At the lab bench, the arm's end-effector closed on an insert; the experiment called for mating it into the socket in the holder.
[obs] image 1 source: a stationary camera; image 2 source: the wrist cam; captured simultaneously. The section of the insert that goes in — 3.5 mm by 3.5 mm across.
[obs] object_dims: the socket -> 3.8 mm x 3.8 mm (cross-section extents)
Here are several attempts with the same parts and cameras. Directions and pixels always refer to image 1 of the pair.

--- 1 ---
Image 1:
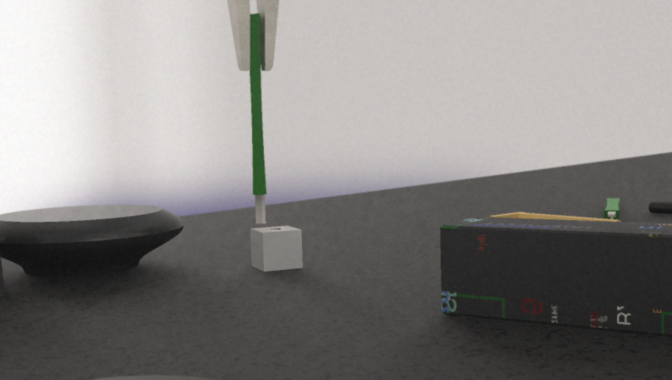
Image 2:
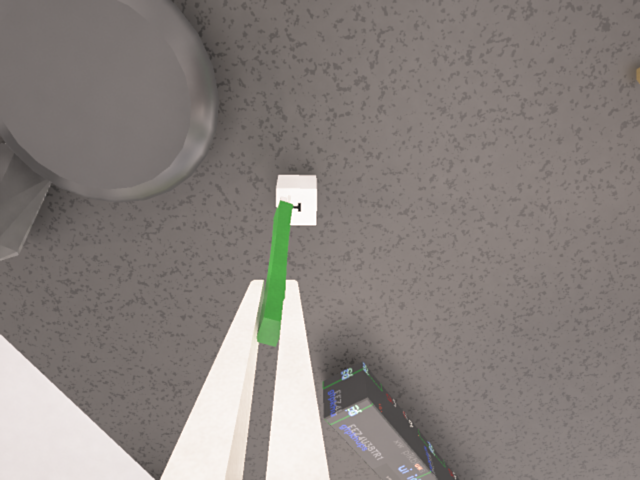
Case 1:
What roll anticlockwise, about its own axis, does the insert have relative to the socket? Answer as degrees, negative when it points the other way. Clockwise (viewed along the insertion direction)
-18
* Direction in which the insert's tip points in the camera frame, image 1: [0.03, 1.00, 0.08]

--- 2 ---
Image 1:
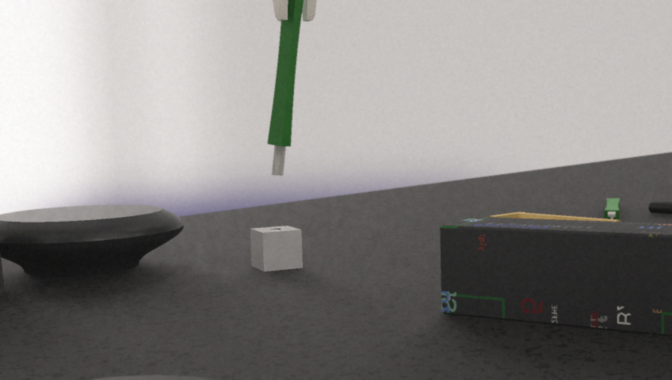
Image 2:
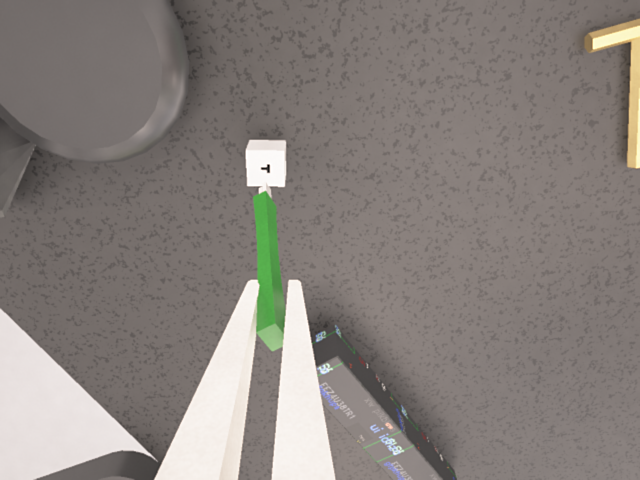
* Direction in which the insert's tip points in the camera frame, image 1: [-0.10, 0.99, 0.12]

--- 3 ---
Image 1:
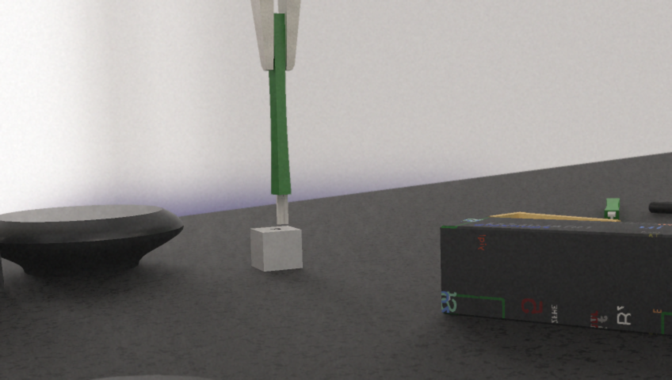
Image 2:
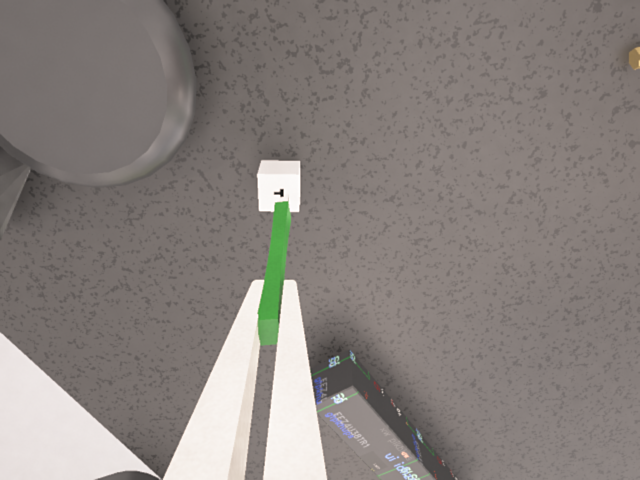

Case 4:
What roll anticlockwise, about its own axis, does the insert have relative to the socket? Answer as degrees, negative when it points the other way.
6
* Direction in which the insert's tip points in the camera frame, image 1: [0.03, 1.00, 0.06]

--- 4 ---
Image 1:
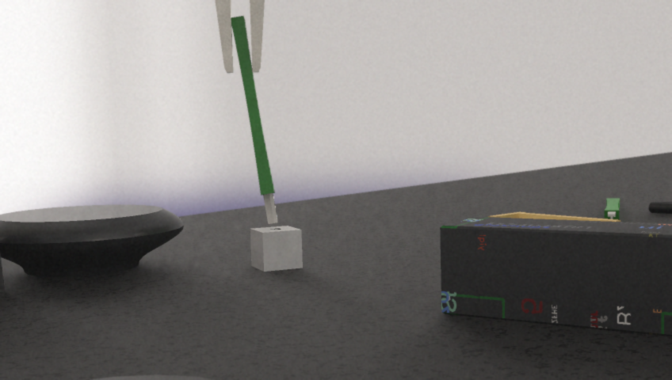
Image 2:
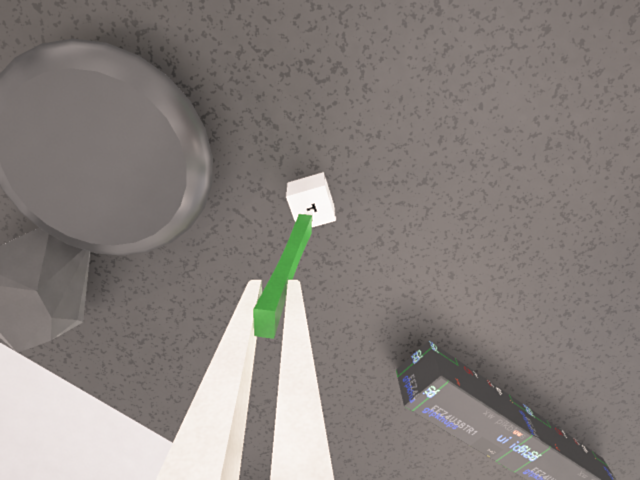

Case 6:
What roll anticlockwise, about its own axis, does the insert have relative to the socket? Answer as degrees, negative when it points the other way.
-20
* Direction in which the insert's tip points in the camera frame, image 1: [0.17, 0.99, -0.01]

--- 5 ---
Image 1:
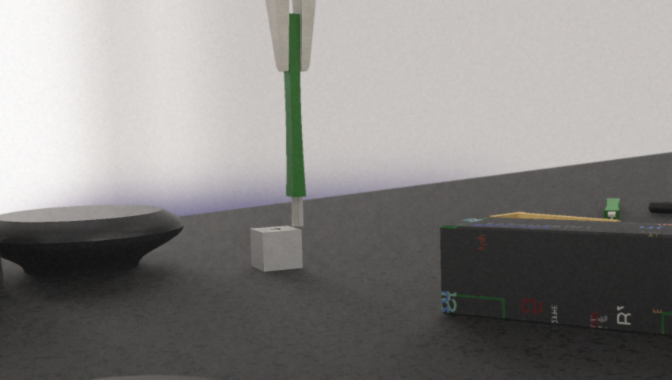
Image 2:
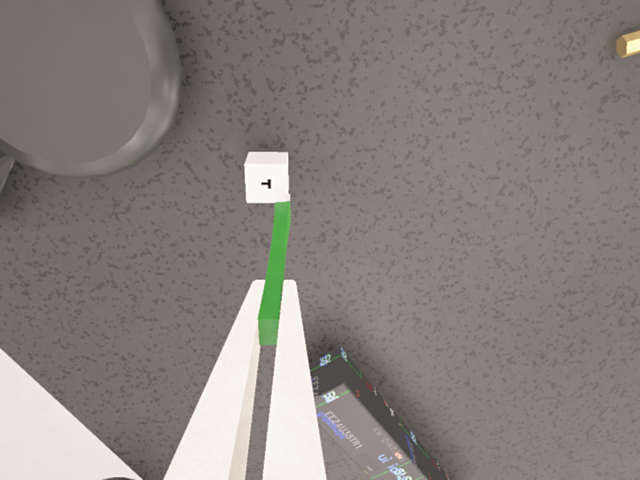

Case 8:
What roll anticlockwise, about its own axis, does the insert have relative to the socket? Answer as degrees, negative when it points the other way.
2
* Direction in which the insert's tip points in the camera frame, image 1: [0.03, 1.00, 0.08]
